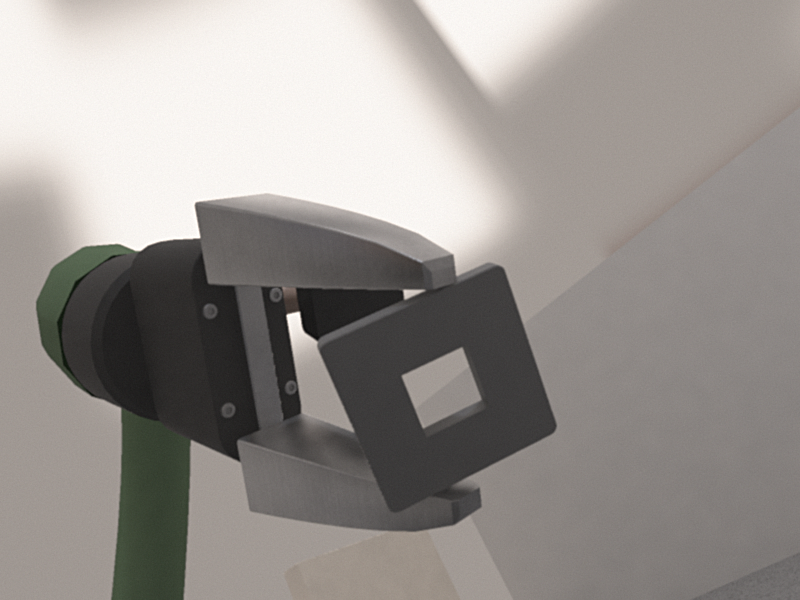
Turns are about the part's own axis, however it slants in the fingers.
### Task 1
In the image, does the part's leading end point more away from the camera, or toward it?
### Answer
toward
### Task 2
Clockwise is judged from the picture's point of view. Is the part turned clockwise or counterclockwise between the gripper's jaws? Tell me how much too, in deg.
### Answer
15 degrees counterclockwise
